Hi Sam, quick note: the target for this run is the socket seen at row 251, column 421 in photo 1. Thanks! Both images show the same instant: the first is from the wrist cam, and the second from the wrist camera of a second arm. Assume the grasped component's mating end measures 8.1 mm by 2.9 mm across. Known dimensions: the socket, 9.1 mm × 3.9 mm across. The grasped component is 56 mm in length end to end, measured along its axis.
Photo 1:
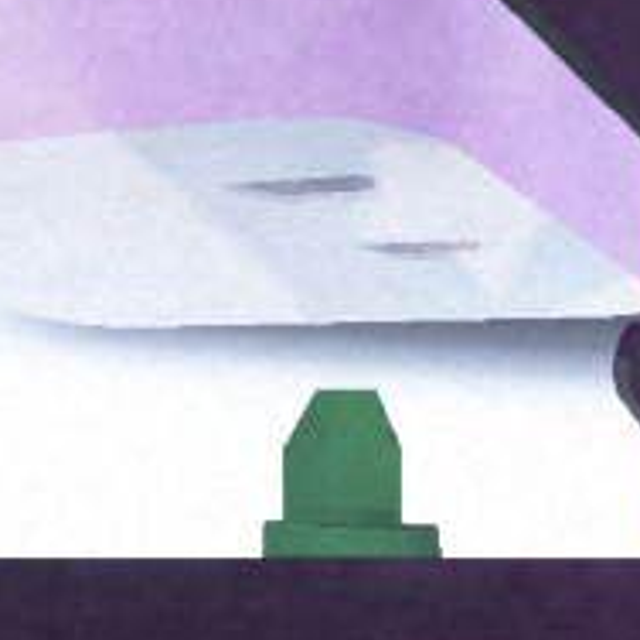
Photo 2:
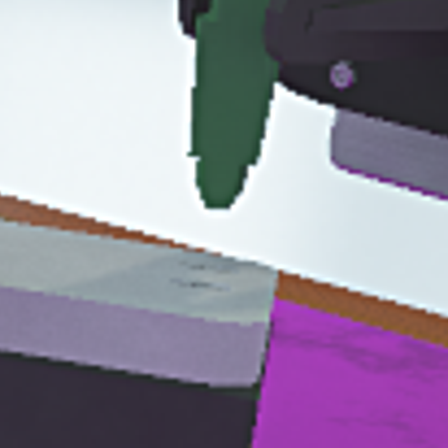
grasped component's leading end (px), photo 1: (350, 388)
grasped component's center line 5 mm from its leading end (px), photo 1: (350, 472)
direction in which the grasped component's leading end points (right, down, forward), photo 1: [0.00, -1.00, -0.10]
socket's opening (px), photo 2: (199, 284)
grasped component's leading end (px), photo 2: (216, 209)
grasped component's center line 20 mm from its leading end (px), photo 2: (234, 80)
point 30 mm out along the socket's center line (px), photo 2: (230, 82)
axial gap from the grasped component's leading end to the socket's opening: 10.3 mm
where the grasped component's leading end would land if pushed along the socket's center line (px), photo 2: (206, 273)
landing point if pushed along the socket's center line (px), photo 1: (361, 216)
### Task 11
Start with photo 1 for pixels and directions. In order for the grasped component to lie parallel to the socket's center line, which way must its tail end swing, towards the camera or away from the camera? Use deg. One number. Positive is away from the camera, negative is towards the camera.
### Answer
-7.7
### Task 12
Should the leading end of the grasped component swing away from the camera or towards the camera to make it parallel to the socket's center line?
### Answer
away
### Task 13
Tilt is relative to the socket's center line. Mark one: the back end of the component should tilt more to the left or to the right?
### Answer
left
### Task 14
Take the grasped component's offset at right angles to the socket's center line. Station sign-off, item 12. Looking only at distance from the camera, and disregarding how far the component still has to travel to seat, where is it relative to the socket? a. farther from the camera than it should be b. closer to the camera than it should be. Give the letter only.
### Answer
b
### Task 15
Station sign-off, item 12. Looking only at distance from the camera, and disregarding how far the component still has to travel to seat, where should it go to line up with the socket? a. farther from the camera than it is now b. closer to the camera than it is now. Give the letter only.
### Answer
a
